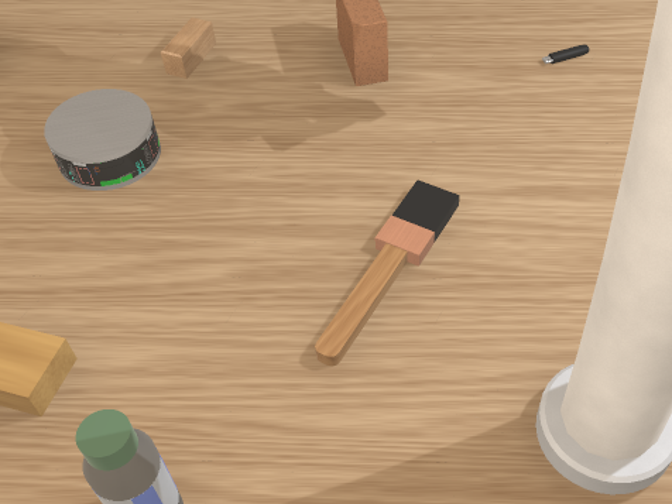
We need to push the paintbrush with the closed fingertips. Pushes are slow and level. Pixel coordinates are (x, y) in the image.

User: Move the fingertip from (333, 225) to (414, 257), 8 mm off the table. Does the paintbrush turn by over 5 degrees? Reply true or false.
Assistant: true
